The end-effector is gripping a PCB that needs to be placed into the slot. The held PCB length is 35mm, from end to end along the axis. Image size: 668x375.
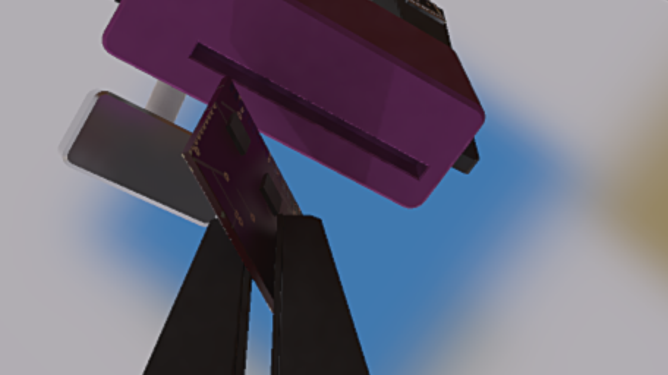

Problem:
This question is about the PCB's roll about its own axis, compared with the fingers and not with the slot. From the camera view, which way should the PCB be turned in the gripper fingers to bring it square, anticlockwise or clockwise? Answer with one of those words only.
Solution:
clockwise
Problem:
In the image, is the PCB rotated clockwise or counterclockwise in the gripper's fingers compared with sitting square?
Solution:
counterclockwise
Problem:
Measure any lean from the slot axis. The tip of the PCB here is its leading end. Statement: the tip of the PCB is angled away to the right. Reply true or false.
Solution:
true
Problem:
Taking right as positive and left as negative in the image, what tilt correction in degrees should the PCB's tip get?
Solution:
-5°
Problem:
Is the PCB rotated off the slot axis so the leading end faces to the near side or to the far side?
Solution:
far side
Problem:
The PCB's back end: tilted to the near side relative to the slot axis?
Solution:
yes
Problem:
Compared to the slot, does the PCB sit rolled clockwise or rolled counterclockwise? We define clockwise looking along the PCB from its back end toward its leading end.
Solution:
clockwise
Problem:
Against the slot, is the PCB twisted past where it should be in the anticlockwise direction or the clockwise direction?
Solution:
clockwise
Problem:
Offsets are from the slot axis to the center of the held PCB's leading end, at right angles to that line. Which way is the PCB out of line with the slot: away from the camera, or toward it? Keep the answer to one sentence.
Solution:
It is out of line away from the camera.
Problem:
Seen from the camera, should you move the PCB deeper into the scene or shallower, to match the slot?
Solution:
Shallower
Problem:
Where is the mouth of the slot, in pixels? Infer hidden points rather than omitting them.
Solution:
(313, 113)
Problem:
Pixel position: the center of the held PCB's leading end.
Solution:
(285, 187)
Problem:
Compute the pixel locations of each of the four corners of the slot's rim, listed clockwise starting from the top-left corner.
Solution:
(198, 42), (428, 166), (419, 179), (189, 56)
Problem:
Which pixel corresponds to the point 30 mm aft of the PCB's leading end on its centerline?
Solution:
(265, 270)
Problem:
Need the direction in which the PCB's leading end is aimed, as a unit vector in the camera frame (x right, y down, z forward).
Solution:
[0.03, -0.31, 0.95]
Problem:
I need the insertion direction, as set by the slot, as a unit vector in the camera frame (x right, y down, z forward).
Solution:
[-0.06, -0.36, 0.93]
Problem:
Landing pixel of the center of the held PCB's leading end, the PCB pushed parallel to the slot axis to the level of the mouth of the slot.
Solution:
(285, 173)
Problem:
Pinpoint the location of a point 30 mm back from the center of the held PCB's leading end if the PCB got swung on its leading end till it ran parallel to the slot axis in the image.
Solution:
(281, 278)
